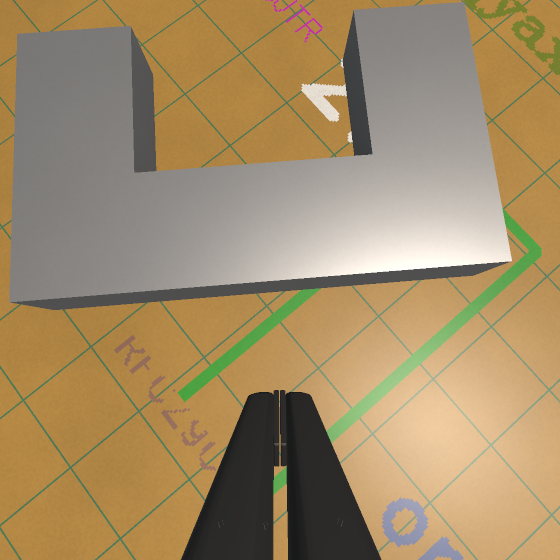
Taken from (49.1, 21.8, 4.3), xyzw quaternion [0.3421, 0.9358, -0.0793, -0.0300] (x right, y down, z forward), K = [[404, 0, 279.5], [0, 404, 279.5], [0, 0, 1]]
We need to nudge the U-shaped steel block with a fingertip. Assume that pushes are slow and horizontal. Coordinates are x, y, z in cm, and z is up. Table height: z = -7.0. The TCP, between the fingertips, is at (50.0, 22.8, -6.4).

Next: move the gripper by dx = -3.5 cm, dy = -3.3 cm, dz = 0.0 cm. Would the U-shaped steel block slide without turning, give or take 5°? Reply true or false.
false

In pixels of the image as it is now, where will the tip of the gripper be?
(299, 221)

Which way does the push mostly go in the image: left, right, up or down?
up

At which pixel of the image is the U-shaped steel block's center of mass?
(256, 180)

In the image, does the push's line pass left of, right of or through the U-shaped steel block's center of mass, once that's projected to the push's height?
Right of it

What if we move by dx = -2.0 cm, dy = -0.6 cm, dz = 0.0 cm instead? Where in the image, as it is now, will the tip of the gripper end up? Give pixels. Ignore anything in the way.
(323, 330)
